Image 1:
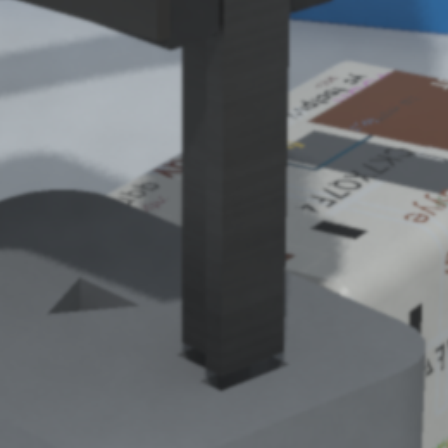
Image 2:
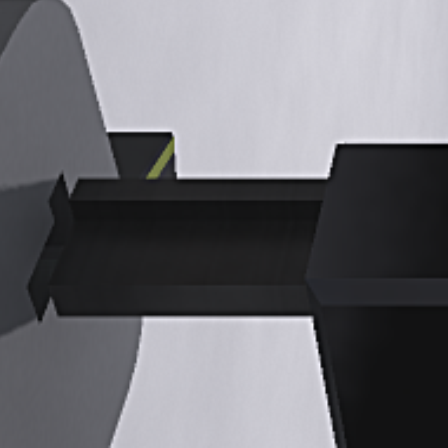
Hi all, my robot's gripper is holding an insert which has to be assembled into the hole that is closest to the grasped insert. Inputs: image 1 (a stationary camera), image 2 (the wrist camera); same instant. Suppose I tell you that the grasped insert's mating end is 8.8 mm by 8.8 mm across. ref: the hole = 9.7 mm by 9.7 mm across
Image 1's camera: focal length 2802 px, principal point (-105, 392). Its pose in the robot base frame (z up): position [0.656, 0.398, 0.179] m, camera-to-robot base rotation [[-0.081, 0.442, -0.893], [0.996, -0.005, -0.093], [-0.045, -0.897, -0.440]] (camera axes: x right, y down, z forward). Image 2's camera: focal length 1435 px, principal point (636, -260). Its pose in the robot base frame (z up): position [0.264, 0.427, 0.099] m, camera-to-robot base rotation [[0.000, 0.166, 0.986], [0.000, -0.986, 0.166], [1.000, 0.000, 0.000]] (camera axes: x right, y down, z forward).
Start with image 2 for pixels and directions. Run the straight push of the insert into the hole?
Yes. It's lined up and straight, so push it straight in.
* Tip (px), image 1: (224, 350)
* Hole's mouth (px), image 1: (224, 362)
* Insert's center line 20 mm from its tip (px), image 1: (225, 173)
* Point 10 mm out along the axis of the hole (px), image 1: (224, 275)
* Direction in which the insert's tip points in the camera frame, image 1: [0.05, 0.90, 0.44]
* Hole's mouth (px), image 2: (54, 256)
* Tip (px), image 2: (71, 256)
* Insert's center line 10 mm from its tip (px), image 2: (191, 256)
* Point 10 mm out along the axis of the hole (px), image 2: (174, 256)
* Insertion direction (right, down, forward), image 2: [-1.00, 0.00, 0.00]
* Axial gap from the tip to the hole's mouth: 1.4 mm
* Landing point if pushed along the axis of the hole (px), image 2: (54, 256)
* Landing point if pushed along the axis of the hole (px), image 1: (224, 362)
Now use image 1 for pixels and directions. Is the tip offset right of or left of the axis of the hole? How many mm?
0.0 mm
